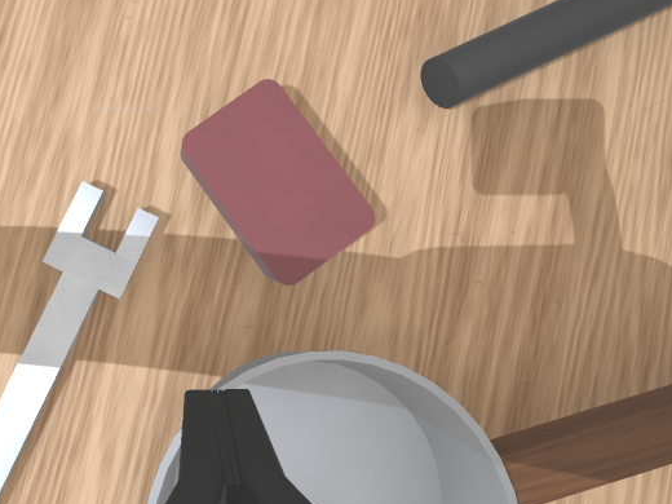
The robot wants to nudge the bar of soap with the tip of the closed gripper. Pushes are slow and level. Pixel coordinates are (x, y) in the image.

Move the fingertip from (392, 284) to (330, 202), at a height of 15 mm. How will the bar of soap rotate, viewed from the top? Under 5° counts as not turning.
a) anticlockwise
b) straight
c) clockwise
a
